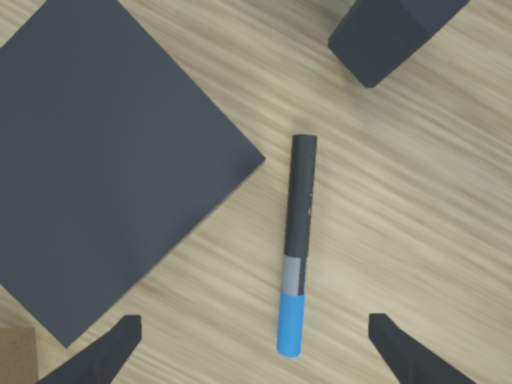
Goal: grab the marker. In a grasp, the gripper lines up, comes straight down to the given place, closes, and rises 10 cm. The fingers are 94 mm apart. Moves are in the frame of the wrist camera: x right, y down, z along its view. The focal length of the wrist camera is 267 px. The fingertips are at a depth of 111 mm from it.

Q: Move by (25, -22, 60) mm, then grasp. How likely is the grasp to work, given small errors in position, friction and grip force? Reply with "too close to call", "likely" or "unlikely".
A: too close to call
